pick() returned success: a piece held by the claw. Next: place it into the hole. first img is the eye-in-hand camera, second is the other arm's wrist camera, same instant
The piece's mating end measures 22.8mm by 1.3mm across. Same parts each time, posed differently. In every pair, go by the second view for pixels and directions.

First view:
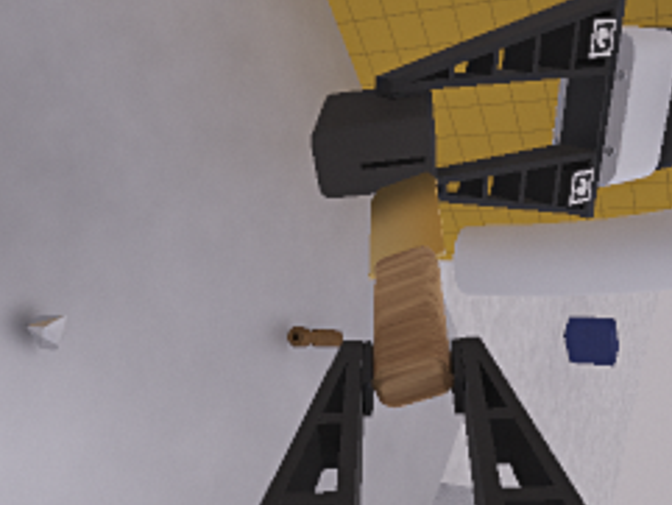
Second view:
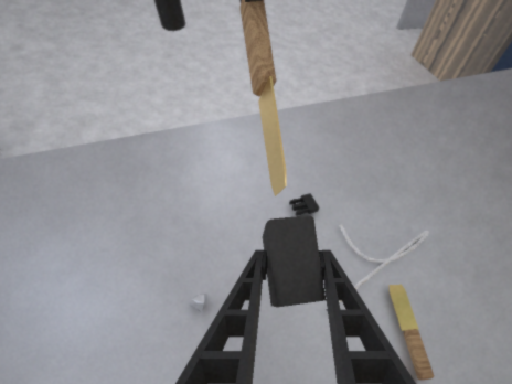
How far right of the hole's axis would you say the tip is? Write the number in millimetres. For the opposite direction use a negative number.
0

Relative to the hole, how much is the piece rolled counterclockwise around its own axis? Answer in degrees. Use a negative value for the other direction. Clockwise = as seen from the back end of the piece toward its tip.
13

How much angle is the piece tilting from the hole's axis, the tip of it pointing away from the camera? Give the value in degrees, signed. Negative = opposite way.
3

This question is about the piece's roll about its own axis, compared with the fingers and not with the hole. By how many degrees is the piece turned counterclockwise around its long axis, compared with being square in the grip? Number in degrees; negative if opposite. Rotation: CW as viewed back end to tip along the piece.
18

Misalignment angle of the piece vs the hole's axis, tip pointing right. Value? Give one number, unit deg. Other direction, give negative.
1
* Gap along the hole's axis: 18 mm

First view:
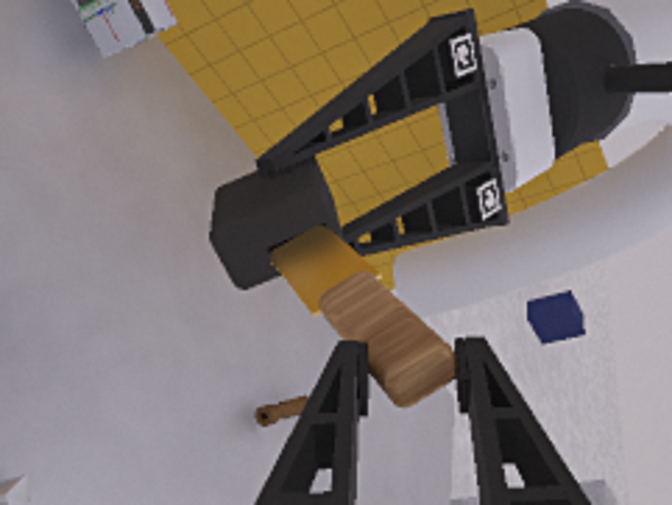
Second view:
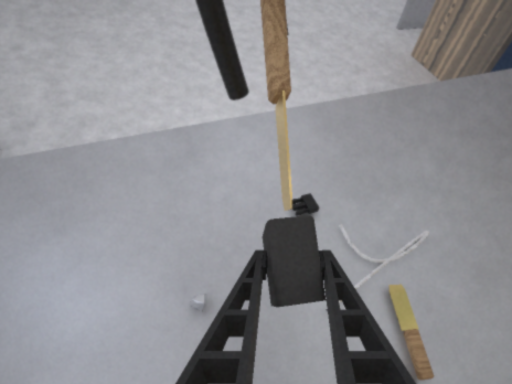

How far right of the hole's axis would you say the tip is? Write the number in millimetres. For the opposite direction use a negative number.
3

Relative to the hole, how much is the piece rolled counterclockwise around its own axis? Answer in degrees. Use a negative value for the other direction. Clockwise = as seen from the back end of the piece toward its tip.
2

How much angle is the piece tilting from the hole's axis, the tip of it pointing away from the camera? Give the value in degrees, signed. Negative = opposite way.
13

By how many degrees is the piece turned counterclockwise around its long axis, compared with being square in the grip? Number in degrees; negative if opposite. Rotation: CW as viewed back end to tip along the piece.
22

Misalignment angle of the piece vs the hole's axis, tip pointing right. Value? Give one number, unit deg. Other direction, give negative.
-4
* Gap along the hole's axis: 8 mm

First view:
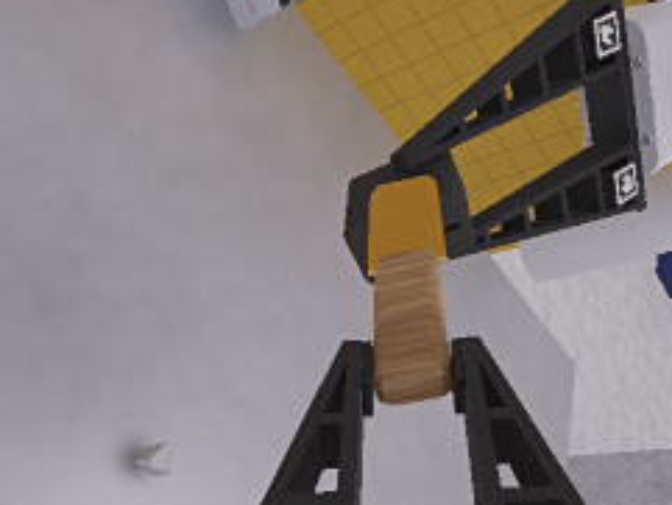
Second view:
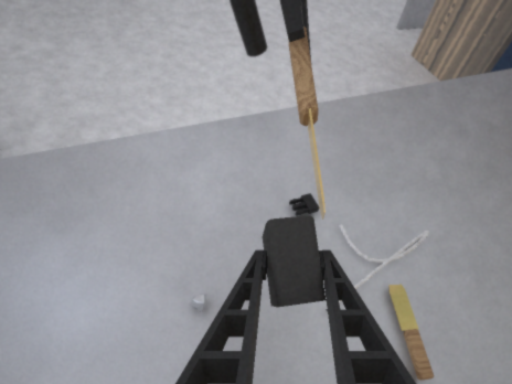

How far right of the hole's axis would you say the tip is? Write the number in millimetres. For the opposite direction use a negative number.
24

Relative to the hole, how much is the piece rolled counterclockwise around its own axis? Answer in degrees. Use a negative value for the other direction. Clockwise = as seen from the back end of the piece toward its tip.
-11

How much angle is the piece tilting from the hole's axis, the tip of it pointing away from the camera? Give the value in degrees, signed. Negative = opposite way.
0

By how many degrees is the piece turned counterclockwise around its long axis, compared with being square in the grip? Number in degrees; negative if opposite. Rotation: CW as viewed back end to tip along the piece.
11

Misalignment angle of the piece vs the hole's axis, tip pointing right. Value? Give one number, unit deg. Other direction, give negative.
0
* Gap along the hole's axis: 2 mm

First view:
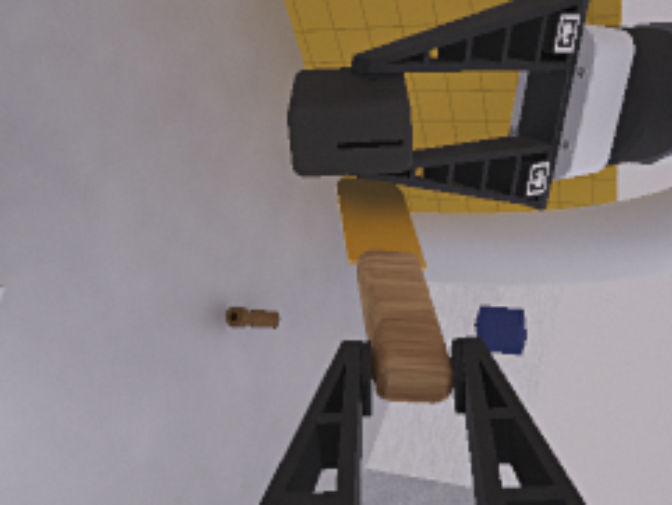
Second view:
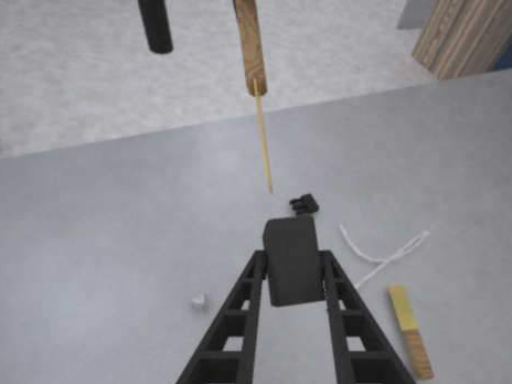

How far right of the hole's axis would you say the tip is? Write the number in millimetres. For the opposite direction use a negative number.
-5

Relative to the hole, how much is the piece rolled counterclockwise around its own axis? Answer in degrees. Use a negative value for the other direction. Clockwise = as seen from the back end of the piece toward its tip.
-12

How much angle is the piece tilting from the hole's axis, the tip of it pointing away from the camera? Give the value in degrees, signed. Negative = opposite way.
4

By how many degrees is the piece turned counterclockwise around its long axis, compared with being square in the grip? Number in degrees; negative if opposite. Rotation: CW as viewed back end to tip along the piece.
-12

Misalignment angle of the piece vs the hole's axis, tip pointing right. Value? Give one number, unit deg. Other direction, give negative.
0
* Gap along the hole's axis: 21 mm
